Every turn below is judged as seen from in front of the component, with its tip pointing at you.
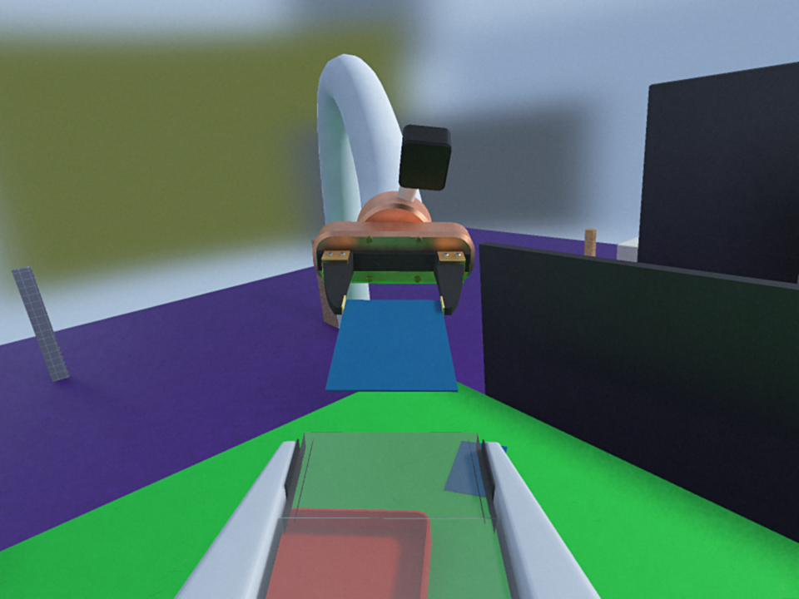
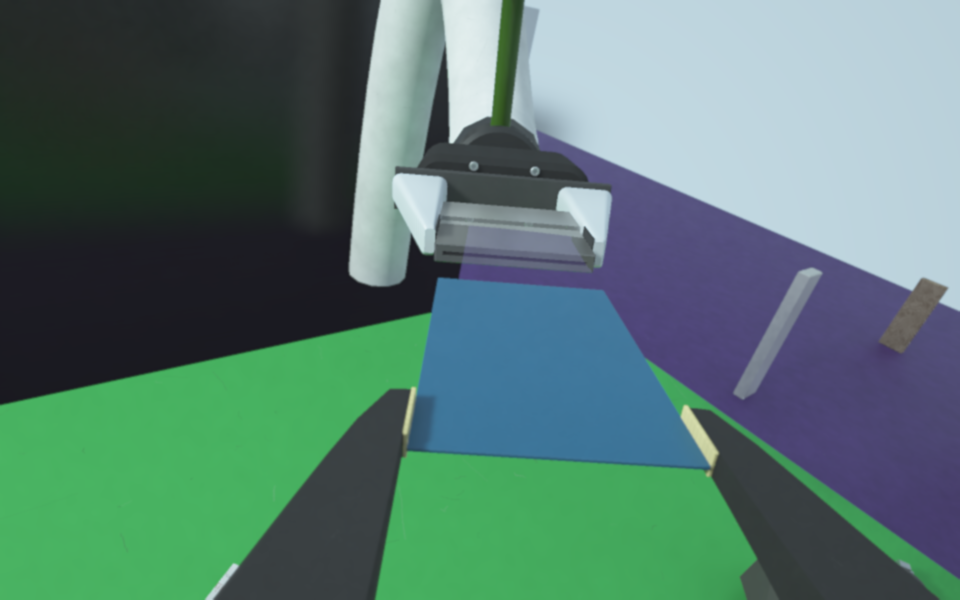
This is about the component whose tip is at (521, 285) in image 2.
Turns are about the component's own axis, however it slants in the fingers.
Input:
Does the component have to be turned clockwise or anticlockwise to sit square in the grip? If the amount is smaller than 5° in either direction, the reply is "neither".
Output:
neither
